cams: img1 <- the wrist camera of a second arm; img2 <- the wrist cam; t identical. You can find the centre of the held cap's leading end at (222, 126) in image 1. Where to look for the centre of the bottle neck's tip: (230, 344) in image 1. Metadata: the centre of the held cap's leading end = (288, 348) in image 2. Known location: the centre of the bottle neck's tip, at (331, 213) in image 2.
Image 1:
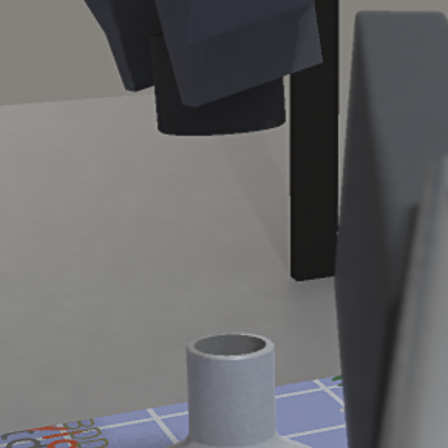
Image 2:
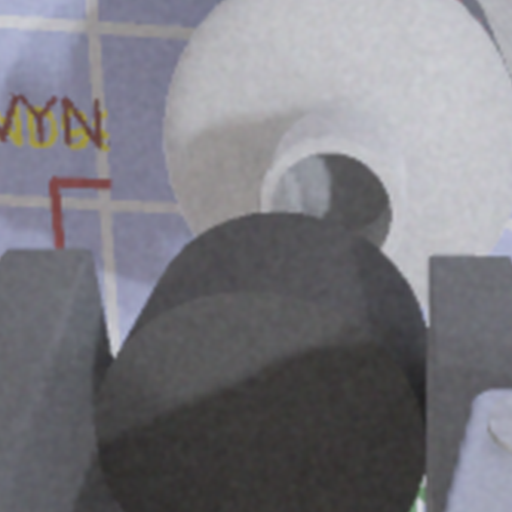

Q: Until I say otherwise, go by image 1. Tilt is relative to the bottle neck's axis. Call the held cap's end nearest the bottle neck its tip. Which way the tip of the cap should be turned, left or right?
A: It should be turned to the left.
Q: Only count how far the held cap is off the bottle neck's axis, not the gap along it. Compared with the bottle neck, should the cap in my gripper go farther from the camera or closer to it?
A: It should go closer to the camera.
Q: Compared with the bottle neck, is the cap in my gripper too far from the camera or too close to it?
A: It's too far from the camera.
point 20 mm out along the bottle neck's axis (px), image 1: (227, 229)
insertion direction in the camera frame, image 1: [0.01, 0.97, 0.23]
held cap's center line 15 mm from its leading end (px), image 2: (262, 444)
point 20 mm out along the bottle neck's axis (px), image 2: (317, 276)
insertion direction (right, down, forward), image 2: [-0.04, -0.47, 0.88]
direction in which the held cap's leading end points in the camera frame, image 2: [-0.02, -0.51, 0.86]
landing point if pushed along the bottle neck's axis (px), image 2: (322, 213)
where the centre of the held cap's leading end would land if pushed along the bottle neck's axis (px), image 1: (228, 343)
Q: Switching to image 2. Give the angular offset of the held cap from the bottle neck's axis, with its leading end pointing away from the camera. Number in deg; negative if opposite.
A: -3
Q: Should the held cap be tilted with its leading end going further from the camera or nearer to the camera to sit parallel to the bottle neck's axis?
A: further
